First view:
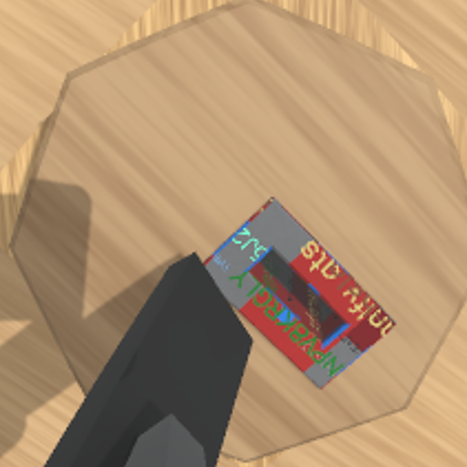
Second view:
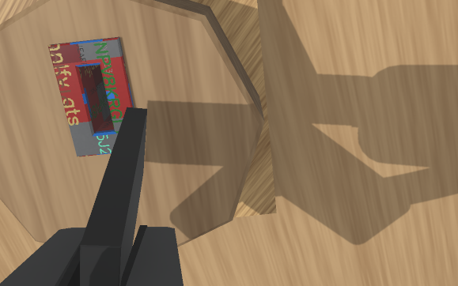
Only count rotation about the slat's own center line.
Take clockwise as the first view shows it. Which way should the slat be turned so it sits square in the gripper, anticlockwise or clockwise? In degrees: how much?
7° anticlockwise
